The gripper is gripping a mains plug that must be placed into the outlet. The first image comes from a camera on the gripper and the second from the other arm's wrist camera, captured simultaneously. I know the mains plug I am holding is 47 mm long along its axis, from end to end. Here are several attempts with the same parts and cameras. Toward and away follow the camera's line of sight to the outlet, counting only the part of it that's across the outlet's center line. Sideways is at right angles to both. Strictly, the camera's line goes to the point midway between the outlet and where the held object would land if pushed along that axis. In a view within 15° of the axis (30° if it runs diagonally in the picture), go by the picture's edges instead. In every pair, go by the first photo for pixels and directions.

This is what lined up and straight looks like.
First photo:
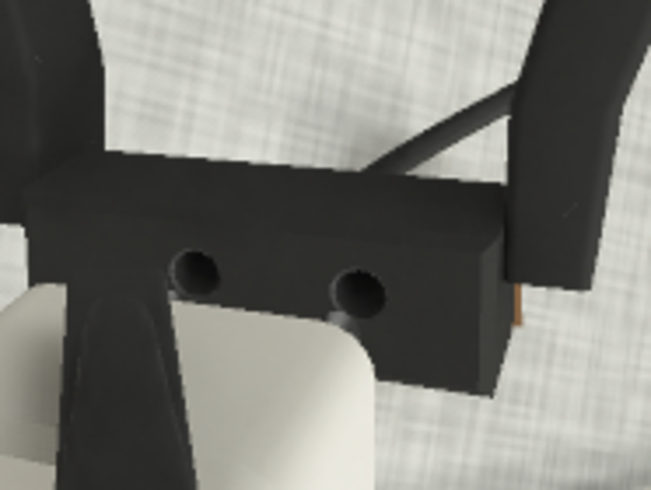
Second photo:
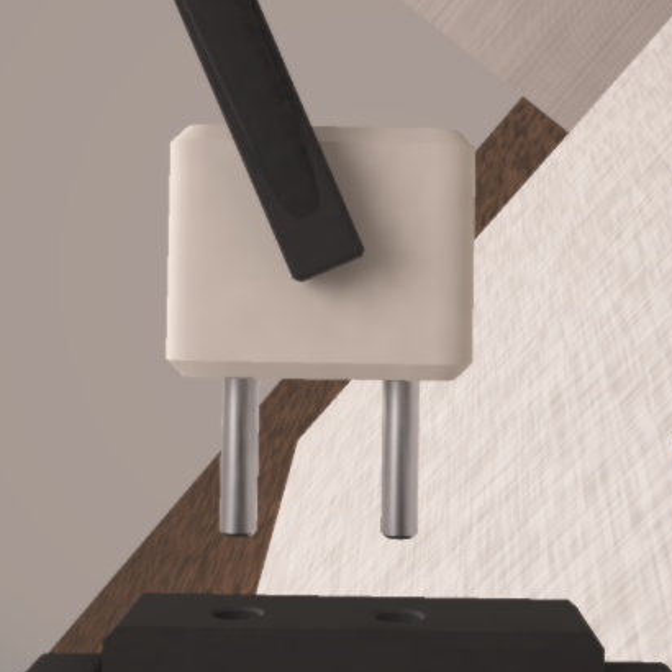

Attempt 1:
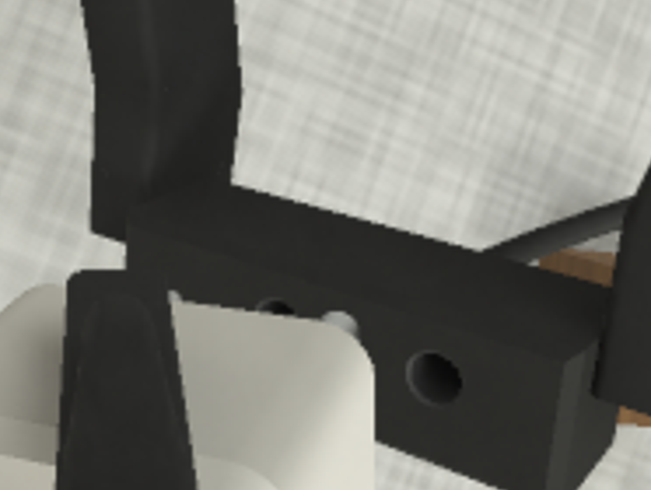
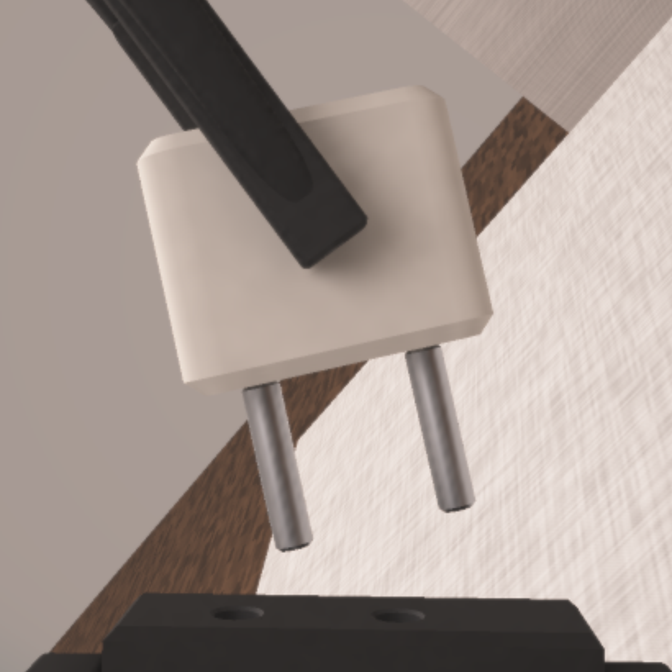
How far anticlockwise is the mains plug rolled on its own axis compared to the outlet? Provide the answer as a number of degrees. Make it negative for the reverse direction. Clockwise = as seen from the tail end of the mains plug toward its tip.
5

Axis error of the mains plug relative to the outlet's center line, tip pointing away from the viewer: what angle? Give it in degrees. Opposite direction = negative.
8

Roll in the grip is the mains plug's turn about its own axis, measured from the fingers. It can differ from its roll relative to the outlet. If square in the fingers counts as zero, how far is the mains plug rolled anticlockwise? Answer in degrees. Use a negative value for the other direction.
0

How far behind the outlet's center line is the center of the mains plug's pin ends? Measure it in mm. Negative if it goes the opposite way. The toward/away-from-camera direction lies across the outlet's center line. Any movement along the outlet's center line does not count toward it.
1

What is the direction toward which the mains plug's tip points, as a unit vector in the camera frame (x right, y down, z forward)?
[0.44, -0.22, 0.87]

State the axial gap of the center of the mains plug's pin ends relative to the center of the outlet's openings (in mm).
11 mm
